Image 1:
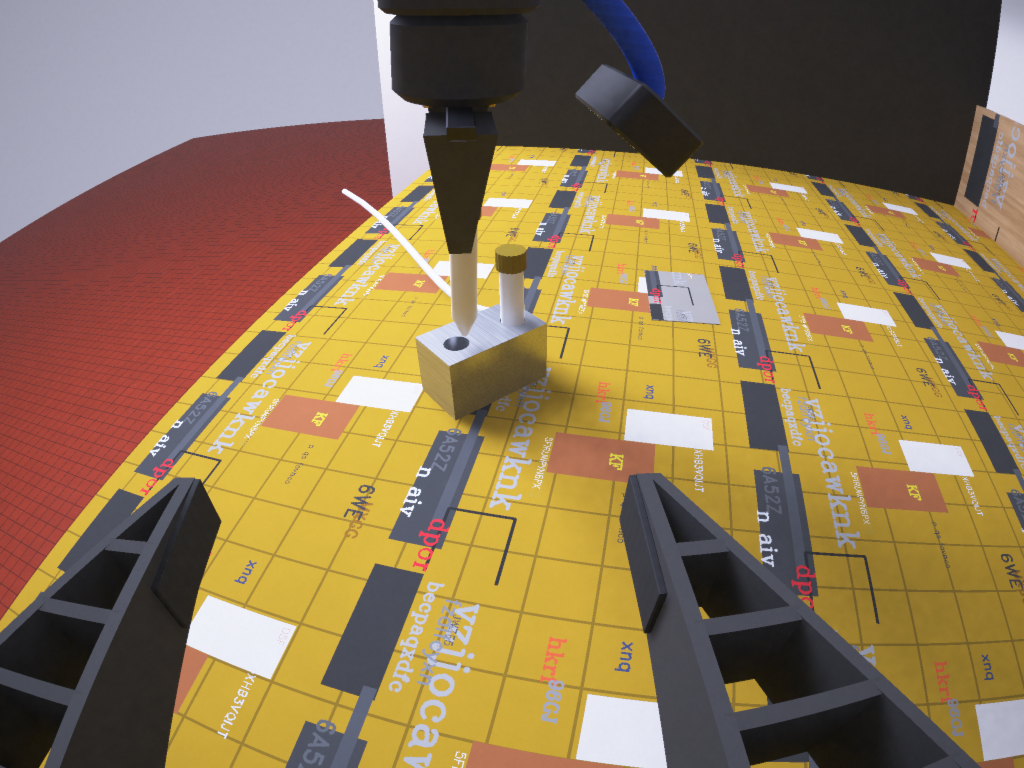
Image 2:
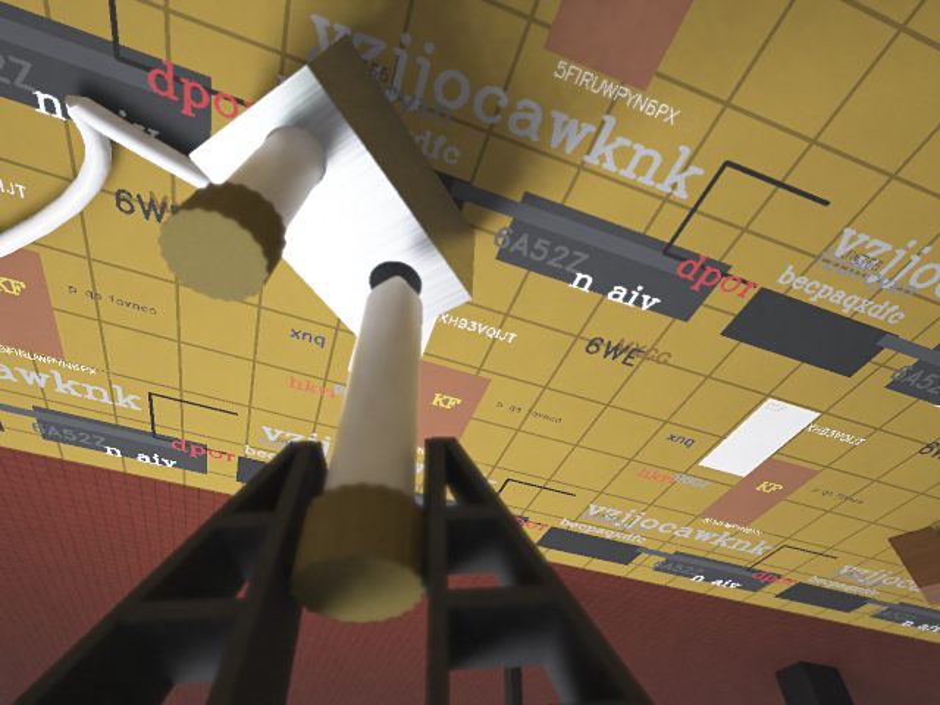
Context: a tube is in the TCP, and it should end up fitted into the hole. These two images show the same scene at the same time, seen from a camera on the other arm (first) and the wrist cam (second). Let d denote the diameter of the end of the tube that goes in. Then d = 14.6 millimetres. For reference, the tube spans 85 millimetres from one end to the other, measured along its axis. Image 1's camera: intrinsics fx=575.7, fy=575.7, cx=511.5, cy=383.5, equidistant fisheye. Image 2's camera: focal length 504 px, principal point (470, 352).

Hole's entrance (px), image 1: (456, 343)
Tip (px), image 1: (464, 334)
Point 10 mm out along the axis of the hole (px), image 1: (455, 328)
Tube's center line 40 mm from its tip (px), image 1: (463, 274)
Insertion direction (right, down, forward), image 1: [0.03, 0.80, 0.60]
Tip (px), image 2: (397, 281)
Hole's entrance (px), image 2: (395, 284)
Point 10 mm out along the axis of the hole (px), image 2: (390, 304)
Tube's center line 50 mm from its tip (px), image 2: (380, 412)
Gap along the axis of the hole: 7.0 mm
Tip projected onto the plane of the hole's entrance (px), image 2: (400, 268)
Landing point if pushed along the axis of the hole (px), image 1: (465, 344)
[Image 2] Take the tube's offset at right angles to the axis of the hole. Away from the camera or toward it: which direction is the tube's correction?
Away from the camera.
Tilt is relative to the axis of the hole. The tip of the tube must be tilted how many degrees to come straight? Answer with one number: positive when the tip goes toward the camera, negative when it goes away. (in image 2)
+4°
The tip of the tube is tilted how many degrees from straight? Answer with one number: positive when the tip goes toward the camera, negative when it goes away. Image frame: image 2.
-4°
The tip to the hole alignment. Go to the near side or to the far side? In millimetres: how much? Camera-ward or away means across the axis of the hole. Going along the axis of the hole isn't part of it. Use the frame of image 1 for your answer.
Far side, 2.1 mm
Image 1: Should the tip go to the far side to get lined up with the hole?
Yes
